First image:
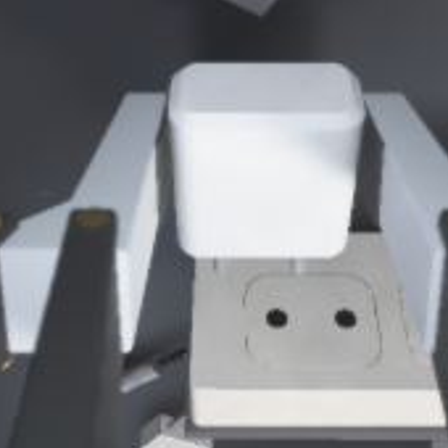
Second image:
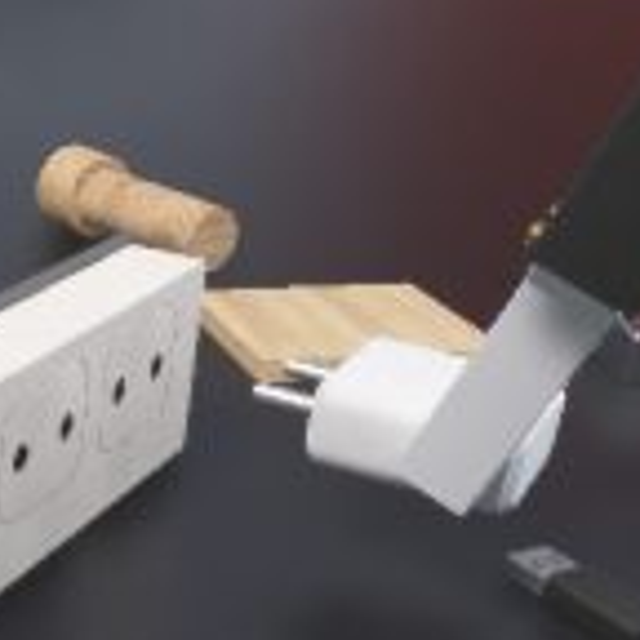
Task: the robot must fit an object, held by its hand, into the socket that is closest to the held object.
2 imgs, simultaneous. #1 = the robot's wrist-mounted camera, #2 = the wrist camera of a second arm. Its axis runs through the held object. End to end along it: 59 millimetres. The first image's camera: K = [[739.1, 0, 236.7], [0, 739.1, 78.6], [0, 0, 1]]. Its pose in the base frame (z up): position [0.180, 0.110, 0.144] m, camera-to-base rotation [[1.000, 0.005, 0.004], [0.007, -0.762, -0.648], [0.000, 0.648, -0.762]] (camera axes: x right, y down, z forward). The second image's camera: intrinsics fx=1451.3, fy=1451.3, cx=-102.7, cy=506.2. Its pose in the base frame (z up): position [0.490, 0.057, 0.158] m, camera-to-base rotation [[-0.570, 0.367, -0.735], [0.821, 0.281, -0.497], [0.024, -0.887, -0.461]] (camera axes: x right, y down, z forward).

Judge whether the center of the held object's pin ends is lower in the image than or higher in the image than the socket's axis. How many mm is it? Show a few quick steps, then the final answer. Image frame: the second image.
Tip at (271, 378), socket at (138, 379)
Gap along the axis ≈ 26.2 mm
Pushed straight in, it lands at (167, 351)
Its miss has a component of 33.5 px toward the top of the picture
Scale that way ≈ 4.32 px/mm
Offset = 33.5 / 4.32 = 7.8 mm
So: 7.8 mm higher
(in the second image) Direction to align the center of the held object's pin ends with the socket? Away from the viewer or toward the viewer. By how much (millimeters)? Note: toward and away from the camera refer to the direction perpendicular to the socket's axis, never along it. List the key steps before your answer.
The second image: tip at (271, 378), socket at (138, 379)
The first image: tip at (260, 268), socket at (311, 318)
Let g be the gap along the axis, d the offset away from the second image's camera, and s the offset downward in the second image
s ≈ -7.8 mm
In the second image it looks 29.0 mm out along the axis: 0.93 g + 0.38 d = 29.0
In the first image it looks -14.1 mm across the axis (right is positive): -0.98 d + 0.21 s = -14.1
Solving: g = 26.0 mm, d = 12.7 mm
So: 12.7 mm toward
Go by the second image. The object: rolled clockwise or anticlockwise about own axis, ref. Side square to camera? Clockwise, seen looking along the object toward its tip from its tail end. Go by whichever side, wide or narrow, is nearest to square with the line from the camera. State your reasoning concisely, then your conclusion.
Across its tip, its midline runs from (270, 386) to (273, 369)
Square to the camera, that would run from (268, 386) to (274, 369)
So it's rolled about 23° anticlockwise
So: Anticlockwise
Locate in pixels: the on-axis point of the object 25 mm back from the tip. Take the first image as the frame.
(262, 201)
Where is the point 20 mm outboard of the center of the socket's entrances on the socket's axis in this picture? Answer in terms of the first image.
(316, 275)
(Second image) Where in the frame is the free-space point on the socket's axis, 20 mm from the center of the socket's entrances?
(218, 400)
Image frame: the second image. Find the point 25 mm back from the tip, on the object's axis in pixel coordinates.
(379, 406)
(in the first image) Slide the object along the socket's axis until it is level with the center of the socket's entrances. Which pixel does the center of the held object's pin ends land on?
(257, 325)
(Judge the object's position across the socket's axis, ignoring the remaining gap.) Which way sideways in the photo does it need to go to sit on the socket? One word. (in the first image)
right
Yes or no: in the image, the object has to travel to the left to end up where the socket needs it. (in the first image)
No
